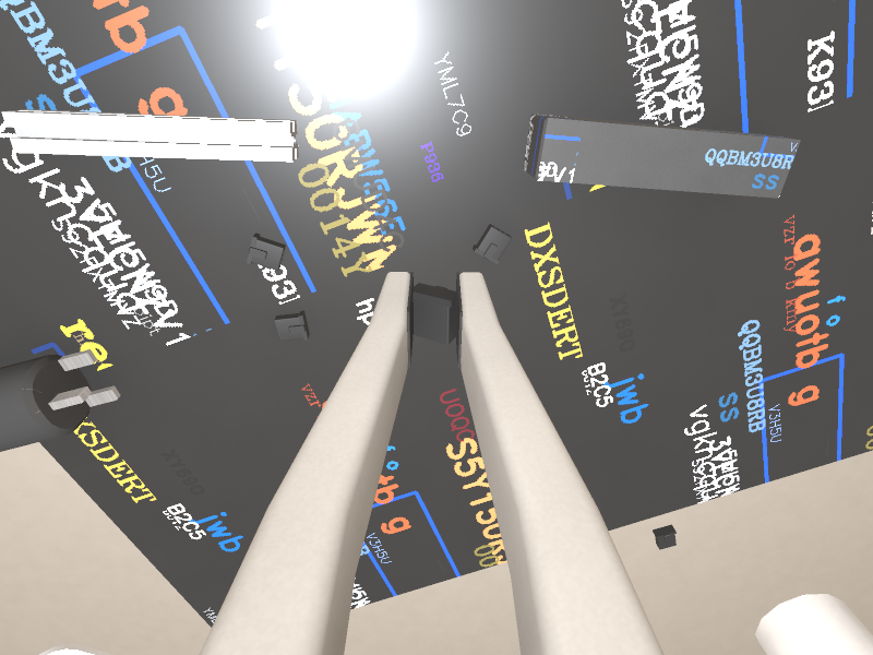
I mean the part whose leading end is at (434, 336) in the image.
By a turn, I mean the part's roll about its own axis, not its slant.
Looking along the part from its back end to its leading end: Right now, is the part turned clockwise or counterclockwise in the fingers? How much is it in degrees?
29 degrees clockwise

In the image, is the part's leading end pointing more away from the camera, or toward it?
Away

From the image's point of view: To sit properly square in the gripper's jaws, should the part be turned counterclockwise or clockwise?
Counterclockwise

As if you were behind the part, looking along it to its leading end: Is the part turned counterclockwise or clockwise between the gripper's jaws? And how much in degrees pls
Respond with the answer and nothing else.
29 degrees clockwise
